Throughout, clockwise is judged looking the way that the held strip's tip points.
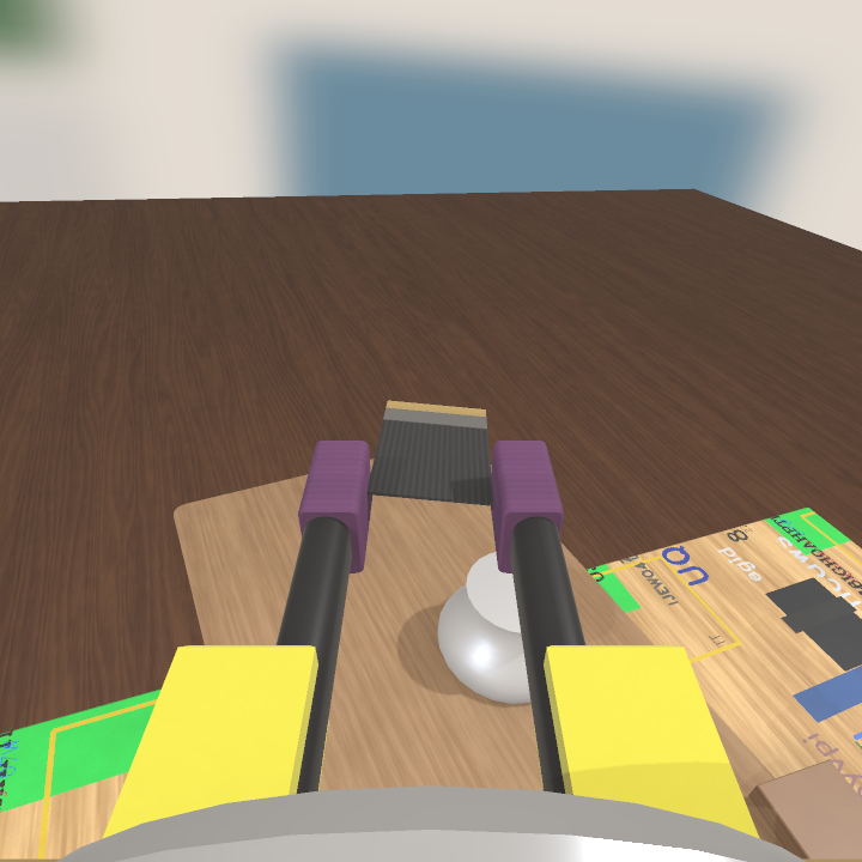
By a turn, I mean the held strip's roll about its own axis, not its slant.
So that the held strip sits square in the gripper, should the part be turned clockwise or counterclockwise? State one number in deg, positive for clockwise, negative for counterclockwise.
-5
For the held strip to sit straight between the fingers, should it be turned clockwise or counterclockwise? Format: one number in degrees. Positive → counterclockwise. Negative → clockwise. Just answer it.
5
